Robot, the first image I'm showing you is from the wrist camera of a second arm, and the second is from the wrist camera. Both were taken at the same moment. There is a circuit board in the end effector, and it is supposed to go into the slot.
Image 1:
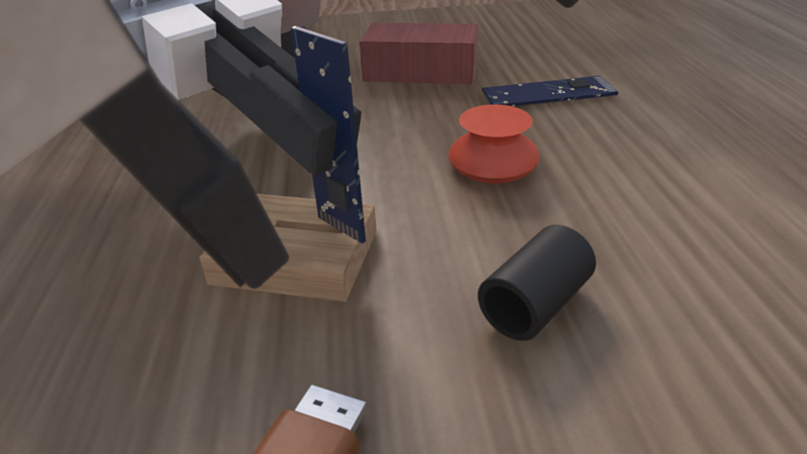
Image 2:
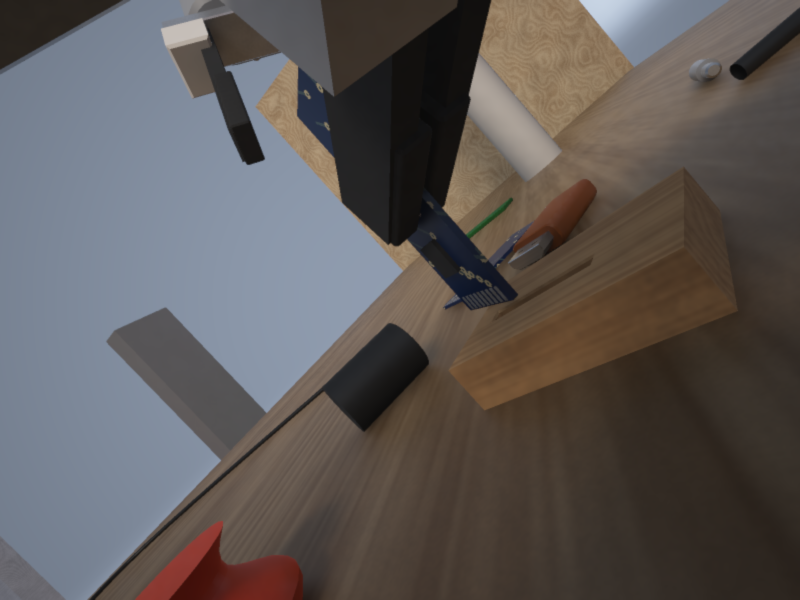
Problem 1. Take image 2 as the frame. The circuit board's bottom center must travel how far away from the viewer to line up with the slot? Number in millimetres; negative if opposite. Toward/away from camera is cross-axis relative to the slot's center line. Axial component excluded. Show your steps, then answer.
Image 2: bottom at (492, 303), slot at (538, 290)
Image 1: bottom at (341, 229), slot at (309, 225)
Let g be the gap along the axis, d the offset away from image 2's camera, and s the offset to the right in image 2
s ≈ -8.3 mm
In image 2 it looks 3.8 mm out along the axis: 0.97 g + 0.26 d + 0.01 s = 3.8
In image 1 it looks -2.7 mm out along the axis: 0.82 g - 0.56 d - 0.07 s = -2.7
Solving: g = 1.7 mm, d = 8.4 mm
Answer: -8.4
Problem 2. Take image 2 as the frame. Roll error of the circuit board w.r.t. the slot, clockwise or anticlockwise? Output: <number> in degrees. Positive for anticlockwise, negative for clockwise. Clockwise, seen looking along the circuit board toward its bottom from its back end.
-32
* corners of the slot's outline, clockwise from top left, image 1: (277, 218), (345, 225), (341, 232), (273, 225)
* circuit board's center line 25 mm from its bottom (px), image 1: (332, 156)
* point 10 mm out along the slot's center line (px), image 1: (304, 198)
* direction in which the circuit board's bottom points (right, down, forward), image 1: [0.04, 0.81, 0.58]
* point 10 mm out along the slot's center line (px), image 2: (503, 250)
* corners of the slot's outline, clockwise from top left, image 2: (498, 311), (592, 255), (588, 265), (492, 321)
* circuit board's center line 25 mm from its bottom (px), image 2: (412, 214)
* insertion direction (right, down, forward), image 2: [0.67, 0.74, 0.06]
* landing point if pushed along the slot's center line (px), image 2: (498, 310)
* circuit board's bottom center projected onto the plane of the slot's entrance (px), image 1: (342, 234)
